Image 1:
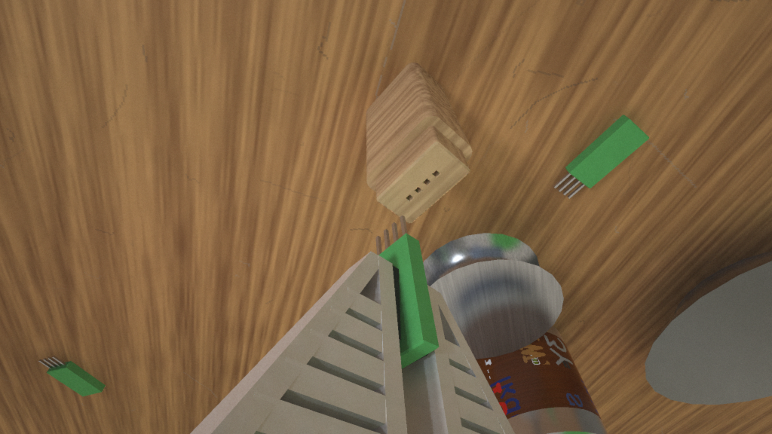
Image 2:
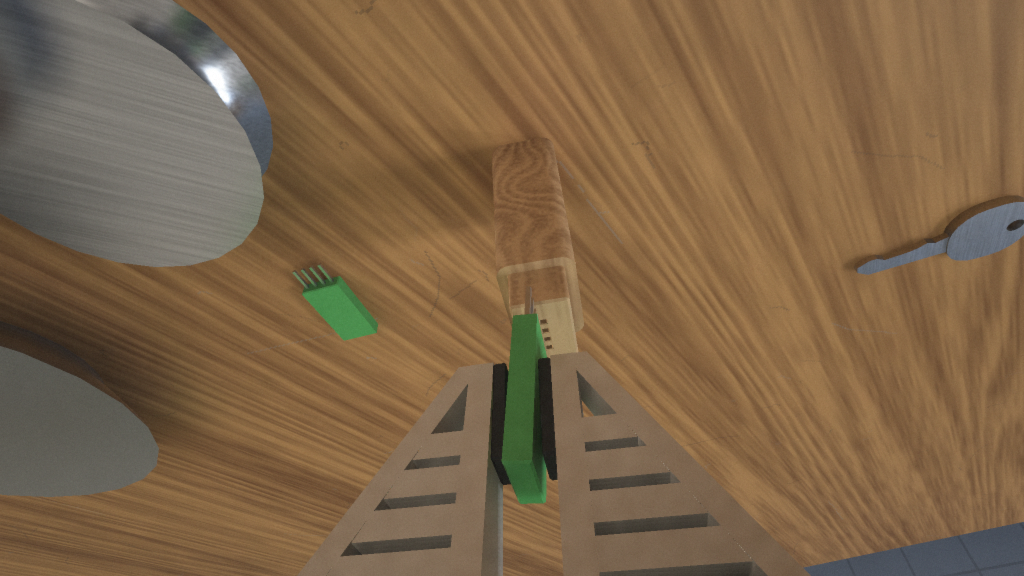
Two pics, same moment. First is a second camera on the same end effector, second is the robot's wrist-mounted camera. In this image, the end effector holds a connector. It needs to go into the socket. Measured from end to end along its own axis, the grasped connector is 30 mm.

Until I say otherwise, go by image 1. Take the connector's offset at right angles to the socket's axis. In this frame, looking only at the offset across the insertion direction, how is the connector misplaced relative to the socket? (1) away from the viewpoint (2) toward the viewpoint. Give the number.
1

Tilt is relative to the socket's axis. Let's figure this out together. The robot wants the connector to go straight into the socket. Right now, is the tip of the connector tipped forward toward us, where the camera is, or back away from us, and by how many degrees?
Forward toward us, 6 degrees.

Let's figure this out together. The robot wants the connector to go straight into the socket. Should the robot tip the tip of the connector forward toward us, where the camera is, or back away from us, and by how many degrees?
Back away from us, 6 degrees.

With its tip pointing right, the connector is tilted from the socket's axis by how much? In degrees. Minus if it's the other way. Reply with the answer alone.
-1

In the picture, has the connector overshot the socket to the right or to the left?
It has overshot to the left.

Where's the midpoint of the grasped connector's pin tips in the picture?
[390, 227]

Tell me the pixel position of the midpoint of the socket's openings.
[422, 186]

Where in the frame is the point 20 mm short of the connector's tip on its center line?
[399, 306]

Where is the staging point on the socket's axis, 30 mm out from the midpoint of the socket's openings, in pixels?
[447, 298]

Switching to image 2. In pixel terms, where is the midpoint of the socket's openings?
[546, 335]

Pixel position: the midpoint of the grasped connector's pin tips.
[532, 304]

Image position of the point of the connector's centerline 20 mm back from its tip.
[528, 412]

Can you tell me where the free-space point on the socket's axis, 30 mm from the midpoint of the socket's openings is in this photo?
[566, 505]

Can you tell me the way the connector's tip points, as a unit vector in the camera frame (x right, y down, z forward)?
[0.06, -0.70, 0.71]

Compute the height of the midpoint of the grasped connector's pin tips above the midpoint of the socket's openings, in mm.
2.0

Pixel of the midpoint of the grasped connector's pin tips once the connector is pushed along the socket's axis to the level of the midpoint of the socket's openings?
[531, 295]

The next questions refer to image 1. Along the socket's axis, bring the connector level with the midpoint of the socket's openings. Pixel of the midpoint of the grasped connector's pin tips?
[389, 221]

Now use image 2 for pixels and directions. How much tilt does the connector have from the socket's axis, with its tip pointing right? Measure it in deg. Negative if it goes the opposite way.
6

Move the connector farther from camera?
Yes

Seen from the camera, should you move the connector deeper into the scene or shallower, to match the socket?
Deeper
